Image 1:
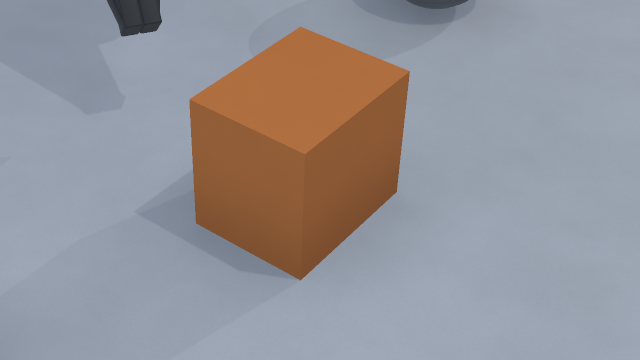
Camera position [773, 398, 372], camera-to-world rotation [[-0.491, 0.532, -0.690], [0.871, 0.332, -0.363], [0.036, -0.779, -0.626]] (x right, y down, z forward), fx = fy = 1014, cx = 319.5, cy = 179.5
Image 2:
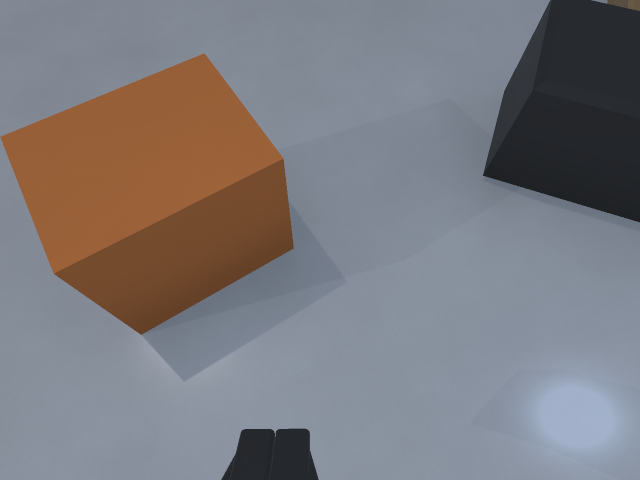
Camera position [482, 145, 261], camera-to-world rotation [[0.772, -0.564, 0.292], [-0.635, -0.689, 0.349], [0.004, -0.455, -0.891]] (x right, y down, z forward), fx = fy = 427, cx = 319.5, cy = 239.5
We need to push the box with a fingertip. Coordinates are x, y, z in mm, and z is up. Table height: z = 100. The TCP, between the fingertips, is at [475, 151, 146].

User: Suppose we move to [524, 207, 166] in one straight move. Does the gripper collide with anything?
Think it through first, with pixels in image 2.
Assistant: Path of the gripper's tip: [276, 456] to [292, 158]
Height above the table: 46 mm to 66 mm
Nothing is in the way.
Answer: No.

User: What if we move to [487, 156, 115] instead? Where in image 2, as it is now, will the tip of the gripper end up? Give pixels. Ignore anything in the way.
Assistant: [308, 415]

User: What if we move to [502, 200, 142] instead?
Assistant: [255, 256]

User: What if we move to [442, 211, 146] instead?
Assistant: [43, 349]
